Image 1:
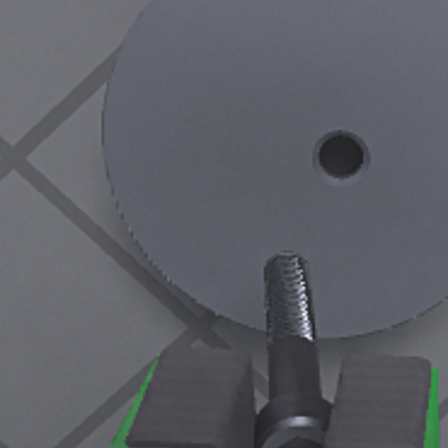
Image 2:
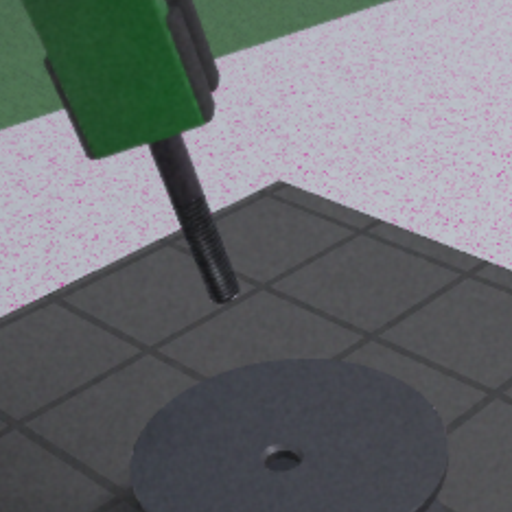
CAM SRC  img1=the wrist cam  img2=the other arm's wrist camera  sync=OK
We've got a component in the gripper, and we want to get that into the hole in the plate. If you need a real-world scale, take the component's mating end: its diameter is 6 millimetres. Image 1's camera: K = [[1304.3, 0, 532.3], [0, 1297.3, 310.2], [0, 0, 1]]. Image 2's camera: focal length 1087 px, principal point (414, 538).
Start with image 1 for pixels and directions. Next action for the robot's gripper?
Swing the component's tail end 4 degrees to the left and 10 degrees toward the viewer, pivoting on its tip. Move the component 6.6 mm to the right and 7.0 mm toward the viewer. Then guide it straight in.
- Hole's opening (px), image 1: (341, 158)
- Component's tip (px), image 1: (286, 270)
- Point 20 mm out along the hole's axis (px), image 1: (341, 194)
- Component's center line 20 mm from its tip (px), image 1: (292, 354)
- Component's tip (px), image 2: (225, 294)
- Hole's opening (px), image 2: (281, 457)
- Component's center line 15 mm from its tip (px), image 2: (197, 223)
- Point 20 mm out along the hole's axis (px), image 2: (270, 373)
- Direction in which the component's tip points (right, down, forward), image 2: [0.19, 0.65, 0.73]
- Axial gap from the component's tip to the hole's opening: 33.1 mm
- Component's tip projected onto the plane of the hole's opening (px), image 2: (248, 438)
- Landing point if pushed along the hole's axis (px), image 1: (294, 200)
